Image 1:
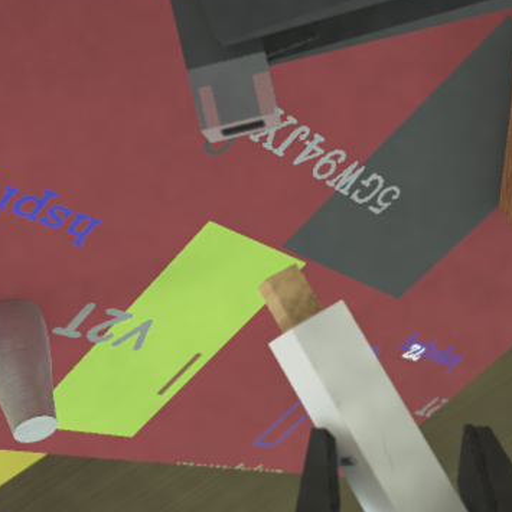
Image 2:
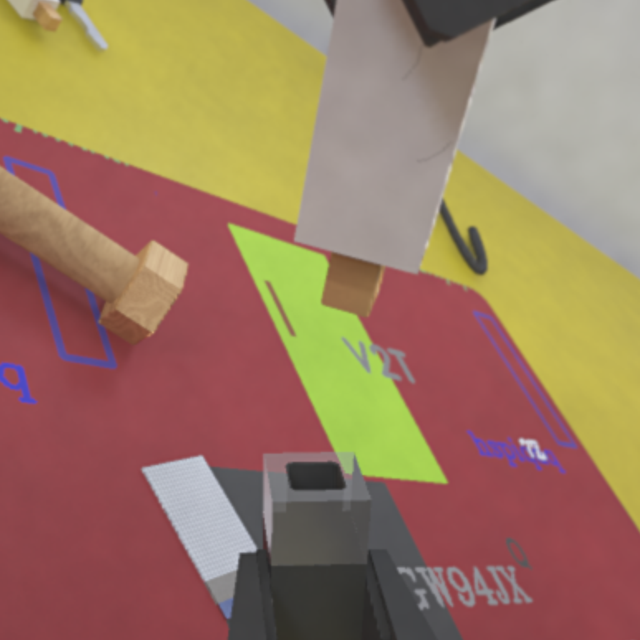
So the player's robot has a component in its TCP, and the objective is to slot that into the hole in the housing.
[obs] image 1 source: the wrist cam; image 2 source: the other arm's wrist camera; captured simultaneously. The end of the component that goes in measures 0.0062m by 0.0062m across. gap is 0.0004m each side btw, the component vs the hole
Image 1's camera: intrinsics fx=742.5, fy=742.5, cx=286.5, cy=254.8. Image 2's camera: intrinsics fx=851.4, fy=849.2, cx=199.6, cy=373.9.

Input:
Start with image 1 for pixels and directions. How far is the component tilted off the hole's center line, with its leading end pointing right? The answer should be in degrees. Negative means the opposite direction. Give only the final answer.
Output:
-17
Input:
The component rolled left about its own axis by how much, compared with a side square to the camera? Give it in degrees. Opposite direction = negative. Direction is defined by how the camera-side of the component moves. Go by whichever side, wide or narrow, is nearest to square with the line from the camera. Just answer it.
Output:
-19
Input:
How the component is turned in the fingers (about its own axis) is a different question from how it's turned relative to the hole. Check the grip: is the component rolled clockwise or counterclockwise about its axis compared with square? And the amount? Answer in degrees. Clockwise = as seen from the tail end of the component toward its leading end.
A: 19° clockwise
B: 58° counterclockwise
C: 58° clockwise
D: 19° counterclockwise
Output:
A
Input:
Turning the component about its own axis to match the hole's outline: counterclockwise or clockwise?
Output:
Counterclockwise
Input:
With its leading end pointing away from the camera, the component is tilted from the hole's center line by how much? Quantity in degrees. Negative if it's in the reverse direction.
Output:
+6
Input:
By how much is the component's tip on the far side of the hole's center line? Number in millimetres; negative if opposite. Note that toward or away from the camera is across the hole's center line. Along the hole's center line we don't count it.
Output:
-3.4
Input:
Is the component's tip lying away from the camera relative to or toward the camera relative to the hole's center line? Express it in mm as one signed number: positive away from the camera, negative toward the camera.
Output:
-3.4
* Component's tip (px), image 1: (276, 275)
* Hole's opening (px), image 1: (243, 128)
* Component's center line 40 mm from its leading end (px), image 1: (401, 489)
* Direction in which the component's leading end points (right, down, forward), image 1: [-0.50, -0.86, 0.10]
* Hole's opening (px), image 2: (315, 475)
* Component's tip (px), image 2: (349, 298)
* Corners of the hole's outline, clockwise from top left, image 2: (286, 463), (336, 462), (345, 488), (292, 489)
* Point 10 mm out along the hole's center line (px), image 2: (317, 411)
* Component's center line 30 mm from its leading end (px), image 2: (405, 63)
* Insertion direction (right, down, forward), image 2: [0.02, 0.91, 0.41]
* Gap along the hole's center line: 25.7 mm
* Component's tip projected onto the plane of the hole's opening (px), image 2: (339, 474)
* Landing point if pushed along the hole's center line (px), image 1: (240, 125)
